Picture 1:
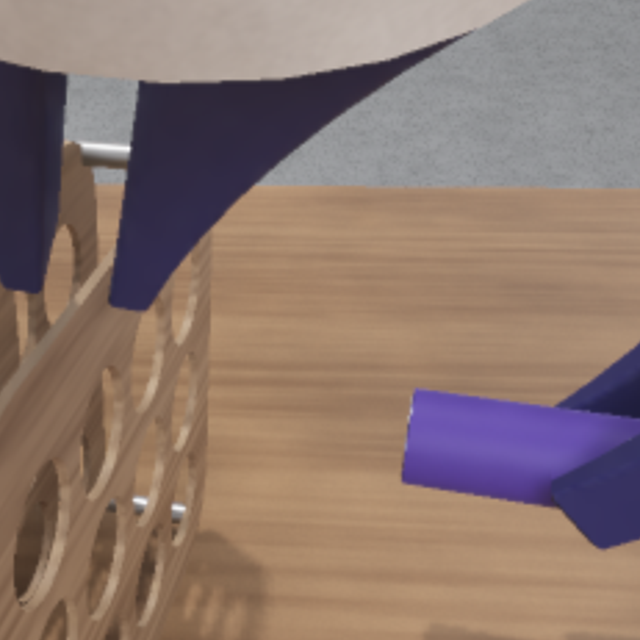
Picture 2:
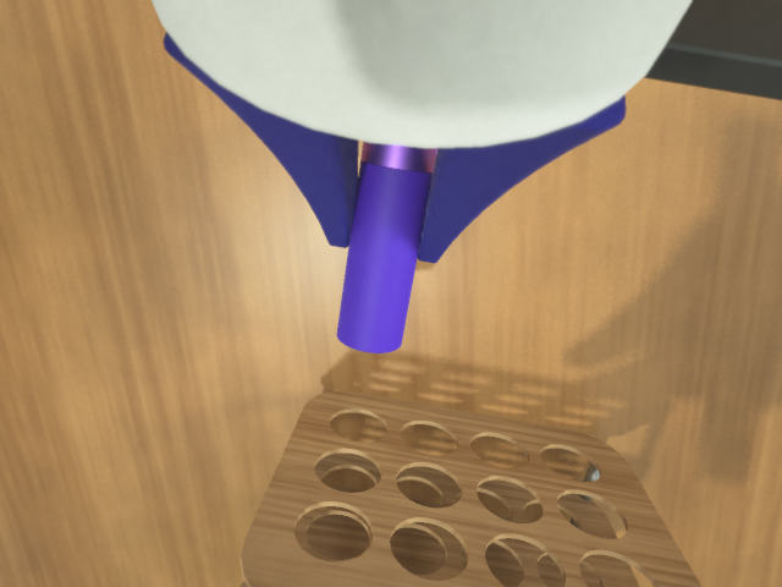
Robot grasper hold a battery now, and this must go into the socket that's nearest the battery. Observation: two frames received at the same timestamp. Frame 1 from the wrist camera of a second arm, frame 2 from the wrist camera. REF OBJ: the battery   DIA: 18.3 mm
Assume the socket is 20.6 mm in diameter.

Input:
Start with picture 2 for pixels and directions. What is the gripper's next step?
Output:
It's lined up and straight, so guide it straight in.
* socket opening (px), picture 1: (185, 401)
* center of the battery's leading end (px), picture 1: (406, 435)
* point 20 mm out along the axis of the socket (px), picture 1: (283, 416)
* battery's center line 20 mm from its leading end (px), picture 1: (518, 452)
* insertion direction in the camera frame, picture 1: [-0.94, -0.14, 0.30]
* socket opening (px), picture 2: (348, 469)
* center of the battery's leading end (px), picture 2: (369, 339)
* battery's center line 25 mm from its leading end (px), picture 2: (382, 253)
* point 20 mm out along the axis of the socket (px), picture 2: (357, 412)
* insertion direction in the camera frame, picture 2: [-0.16, 0.94, 0.31]
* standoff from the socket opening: 43 mm
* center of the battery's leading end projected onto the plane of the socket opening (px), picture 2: (348, 468)
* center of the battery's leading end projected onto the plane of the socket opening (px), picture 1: (185, 402)

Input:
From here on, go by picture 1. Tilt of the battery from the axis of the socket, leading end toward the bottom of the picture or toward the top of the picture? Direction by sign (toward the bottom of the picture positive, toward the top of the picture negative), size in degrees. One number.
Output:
0.0
